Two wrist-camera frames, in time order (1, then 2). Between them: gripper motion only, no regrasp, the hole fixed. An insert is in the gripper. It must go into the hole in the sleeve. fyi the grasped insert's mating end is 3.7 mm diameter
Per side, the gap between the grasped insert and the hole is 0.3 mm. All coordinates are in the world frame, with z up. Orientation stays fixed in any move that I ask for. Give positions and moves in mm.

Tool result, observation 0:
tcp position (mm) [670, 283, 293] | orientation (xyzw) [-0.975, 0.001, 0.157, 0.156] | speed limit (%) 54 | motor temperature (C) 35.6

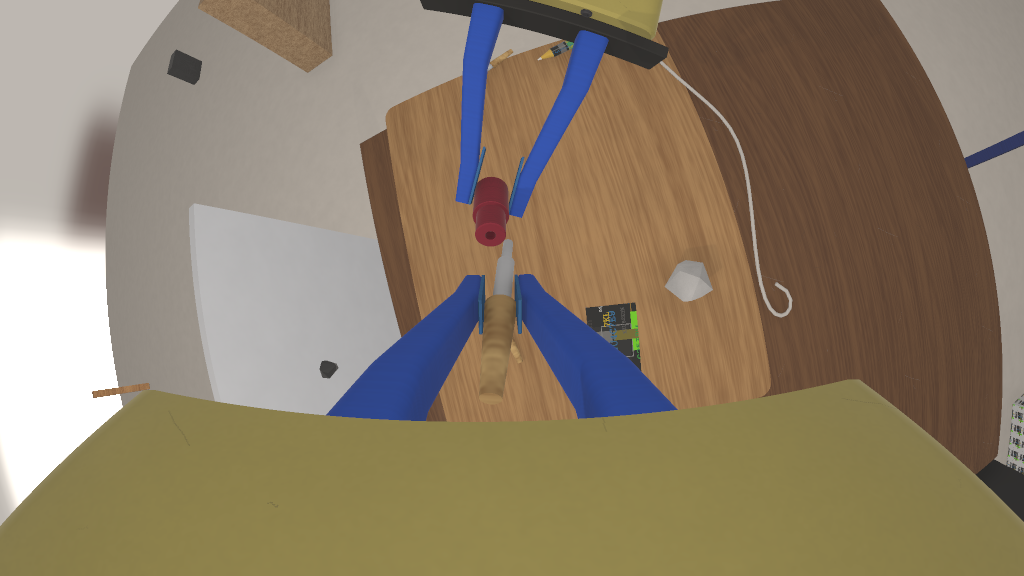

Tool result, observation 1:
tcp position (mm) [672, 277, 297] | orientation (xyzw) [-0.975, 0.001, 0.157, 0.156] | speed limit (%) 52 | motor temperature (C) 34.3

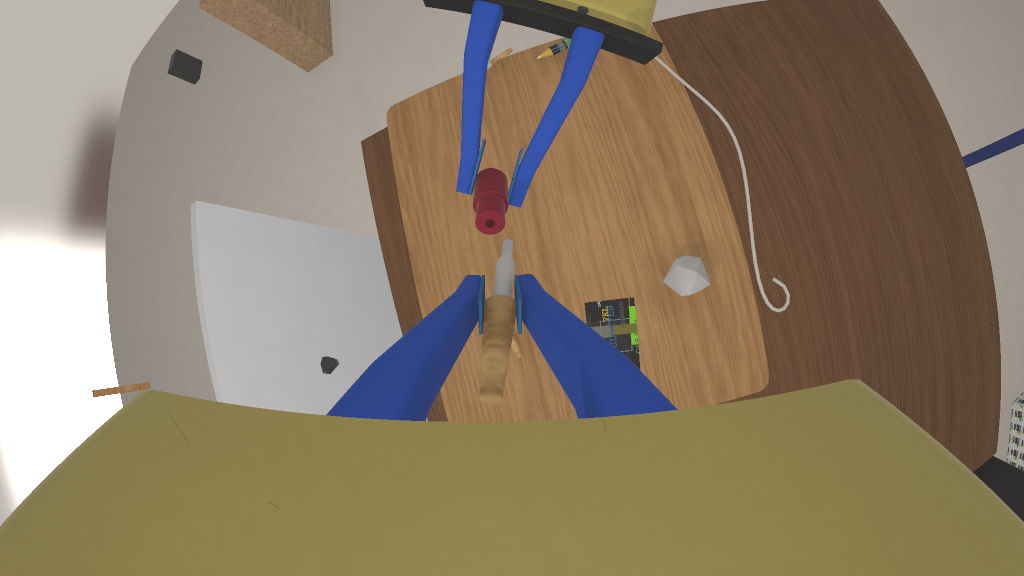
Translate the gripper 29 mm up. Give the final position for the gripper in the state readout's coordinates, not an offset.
[672, 277, 326]
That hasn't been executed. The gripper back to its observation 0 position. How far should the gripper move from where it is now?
[-2, 6, -4]
